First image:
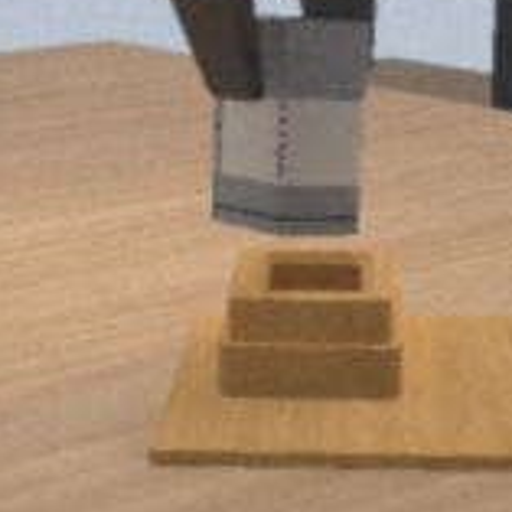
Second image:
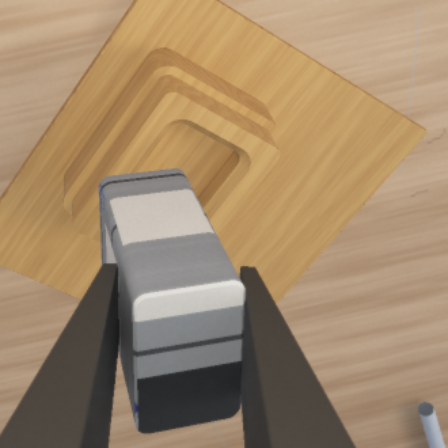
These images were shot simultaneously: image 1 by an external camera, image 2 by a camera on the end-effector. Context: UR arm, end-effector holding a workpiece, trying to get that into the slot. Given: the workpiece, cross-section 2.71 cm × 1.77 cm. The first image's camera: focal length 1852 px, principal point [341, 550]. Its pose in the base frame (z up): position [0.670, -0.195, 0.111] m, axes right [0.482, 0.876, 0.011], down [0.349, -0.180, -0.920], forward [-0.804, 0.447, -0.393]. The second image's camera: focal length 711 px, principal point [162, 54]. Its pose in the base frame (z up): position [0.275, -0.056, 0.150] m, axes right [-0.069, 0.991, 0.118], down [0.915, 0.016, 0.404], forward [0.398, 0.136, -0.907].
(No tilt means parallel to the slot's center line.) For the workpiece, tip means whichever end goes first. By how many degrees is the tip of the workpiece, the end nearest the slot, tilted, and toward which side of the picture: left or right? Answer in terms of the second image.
7° to the left

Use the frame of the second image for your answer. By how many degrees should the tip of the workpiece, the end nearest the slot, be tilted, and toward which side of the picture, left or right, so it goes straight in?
7° to the right

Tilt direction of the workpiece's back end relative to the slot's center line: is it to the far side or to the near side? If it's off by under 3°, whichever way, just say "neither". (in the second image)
Near side

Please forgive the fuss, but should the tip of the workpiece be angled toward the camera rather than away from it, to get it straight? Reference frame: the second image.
Yes

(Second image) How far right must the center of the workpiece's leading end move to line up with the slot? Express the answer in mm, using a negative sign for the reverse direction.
8

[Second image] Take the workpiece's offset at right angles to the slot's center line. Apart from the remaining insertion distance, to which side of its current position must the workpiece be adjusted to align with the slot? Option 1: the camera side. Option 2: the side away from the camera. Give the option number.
1

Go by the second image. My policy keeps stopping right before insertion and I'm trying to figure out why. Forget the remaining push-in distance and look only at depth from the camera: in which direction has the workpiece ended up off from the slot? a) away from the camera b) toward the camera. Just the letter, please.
a

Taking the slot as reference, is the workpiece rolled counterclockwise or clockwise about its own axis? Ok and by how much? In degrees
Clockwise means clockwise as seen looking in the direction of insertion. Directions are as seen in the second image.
34° counterclockwise

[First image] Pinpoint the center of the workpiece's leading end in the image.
[283, 227]

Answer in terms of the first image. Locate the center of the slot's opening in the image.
[314, 271]

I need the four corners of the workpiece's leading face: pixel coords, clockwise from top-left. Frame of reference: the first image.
[209, 219], [285, 219], [359, 235], [280, 236]

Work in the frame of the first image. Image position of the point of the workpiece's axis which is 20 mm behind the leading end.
[288, 117]

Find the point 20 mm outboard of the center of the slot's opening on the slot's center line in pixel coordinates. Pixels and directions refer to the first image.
[314, 166]

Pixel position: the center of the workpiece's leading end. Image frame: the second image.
[143, 229]

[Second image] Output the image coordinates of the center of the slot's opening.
[175, 190]

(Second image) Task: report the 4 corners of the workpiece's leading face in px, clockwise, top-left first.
[100, 177], [182, 168], [182, 277], [104, 289]

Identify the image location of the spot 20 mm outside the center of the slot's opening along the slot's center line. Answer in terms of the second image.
[189, 250]

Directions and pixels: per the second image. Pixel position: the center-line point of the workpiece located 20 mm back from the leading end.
[164, 290]

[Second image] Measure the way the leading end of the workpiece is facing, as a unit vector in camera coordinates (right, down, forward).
[-0.22, -0.32, 0.92]

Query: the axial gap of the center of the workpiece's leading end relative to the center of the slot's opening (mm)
10

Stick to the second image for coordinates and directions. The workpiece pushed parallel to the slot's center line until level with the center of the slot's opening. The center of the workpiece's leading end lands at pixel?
[138, 201]

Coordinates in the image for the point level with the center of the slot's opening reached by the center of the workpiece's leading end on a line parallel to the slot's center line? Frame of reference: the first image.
[283, 279]
